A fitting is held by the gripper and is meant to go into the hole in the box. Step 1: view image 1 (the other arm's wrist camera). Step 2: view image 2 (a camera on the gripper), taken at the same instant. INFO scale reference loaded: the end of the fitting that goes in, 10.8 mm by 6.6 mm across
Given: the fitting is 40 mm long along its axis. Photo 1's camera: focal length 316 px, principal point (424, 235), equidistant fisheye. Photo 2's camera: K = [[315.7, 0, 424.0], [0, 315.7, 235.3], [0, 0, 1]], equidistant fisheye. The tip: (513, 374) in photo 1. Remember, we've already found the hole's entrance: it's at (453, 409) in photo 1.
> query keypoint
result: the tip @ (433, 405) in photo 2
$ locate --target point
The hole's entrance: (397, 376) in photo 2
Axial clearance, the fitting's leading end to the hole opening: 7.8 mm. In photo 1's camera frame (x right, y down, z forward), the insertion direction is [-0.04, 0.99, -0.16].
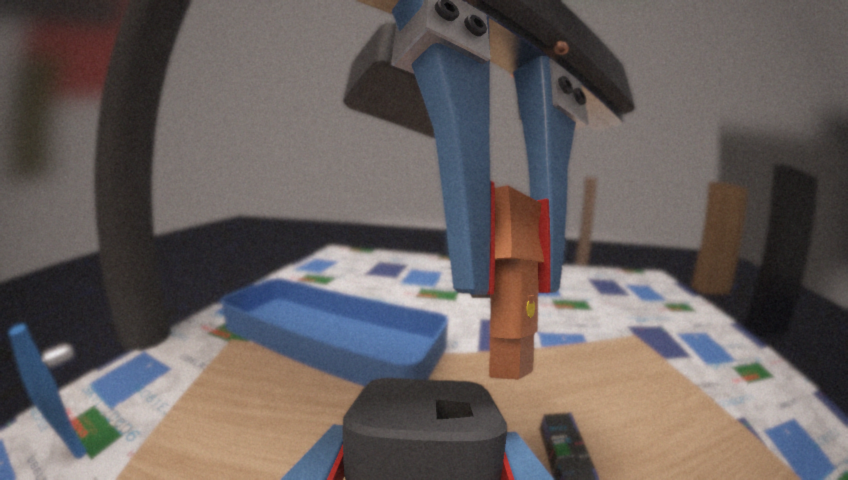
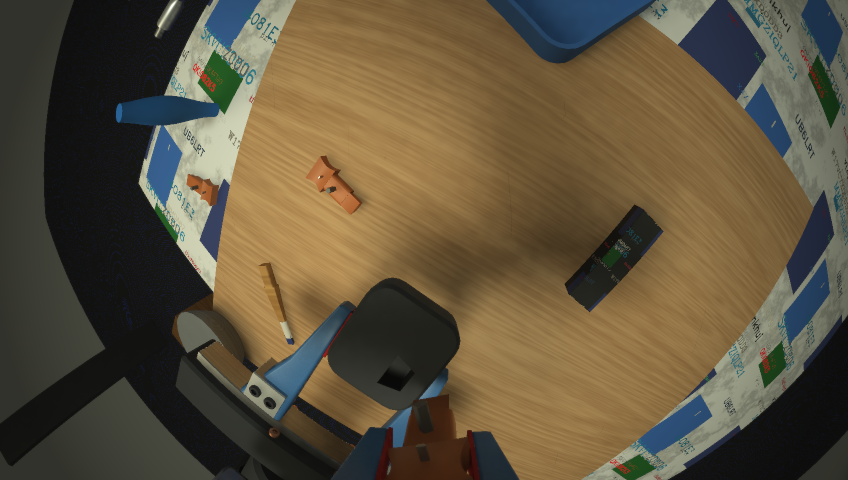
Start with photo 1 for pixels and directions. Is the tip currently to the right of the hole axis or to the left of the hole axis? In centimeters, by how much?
right, 1.27 cm

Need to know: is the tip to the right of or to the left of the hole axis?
right
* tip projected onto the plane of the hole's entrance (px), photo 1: (510, 405)
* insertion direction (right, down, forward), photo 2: [0.03, 0.01, 1.00]
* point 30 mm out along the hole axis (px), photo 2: (383, 426)
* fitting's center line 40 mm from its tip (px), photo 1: (512, 199)
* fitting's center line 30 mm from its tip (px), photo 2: (428, 467)

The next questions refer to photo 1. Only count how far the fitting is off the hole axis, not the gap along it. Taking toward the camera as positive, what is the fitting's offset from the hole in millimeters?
-3.8 mm

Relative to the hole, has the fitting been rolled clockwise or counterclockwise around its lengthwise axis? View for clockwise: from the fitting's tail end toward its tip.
clockwise
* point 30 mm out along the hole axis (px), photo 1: (460, 275)
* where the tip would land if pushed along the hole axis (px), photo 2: (433, 394)
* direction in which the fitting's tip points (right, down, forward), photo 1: [-0.01, 0.99, -0.16]
